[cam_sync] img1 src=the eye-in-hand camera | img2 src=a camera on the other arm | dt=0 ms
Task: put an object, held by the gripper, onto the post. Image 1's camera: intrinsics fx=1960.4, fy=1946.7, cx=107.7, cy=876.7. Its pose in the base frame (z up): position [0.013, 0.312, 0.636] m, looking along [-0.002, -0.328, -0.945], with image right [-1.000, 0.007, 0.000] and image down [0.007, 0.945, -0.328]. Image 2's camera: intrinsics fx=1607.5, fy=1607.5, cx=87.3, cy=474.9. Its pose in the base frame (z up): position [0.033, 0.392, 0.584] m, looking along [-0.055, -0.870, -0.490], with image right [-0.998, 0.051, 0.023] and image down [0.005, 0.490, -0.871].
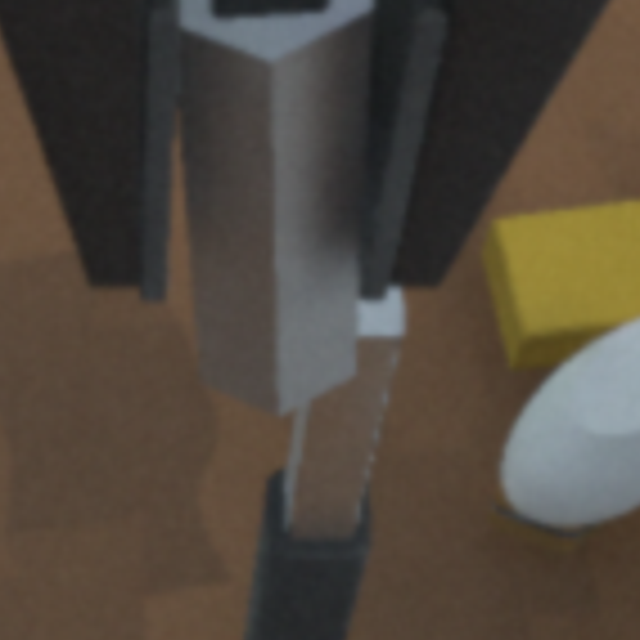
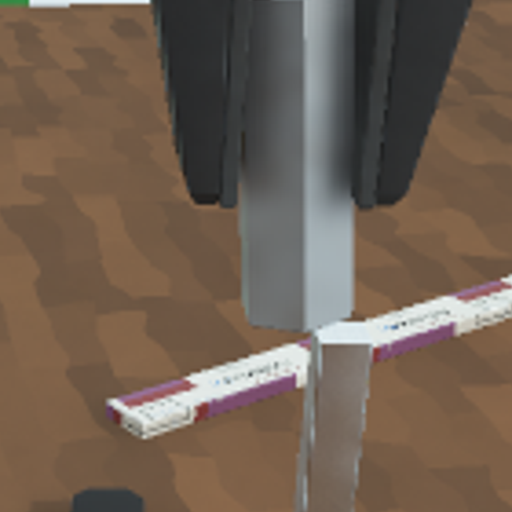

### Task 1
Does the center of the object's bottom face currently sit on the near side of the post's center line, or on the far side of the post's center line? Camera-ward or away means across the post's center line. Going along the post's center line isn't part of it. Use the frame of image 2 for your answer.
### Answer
near side

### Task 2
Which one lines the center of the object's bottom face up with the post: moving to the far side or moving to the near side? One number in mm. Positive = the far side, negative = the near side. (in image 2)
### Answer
9.8

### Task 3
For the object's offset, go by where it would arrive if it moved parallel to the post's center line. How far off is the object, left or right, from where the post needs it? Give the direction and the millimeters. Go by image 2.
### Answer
5.5 mm left

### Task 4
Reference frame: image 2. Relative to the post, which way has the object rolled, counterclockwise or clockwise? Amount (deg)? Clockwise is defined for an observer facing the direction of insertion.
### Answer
0 degrees

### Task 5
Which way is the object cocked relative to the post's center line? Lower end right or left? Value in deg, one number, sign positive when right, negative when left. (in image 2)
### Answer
5
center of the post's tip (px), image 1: (361, 300)
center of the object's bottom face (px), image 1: (276, 343)
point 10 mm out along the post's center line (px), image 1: (378, 218)
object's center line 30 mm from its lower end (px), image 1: (270, 47)
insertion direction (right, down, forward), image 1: [0.00, 0.33, 0.94]
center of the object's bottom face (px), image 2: (296, 311)
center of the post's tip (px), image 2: (342, 333)
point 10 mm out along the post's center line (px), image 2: (351, 254)
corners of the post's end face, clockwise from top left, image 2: (311, 322), (363, 322), (374, 344), (320, 344)
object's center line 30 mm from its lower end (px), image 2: (294, 43)
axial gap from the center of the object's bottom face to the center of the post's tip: 6.4 mm
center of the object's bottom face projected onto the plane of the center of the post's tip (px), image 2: (291, 363)
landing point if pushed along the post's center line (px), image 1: (269, 392)

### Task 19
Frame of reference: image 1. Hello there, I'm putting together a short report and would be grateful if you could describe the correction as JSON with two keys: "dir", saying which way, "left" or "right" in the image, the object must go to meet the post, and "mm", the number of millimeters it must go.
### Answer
{"dir": "right", "mm": 5.8}

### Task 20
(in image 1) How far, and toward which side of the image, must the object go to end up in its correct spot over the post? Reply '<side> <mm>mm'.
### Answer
right 5.8mm
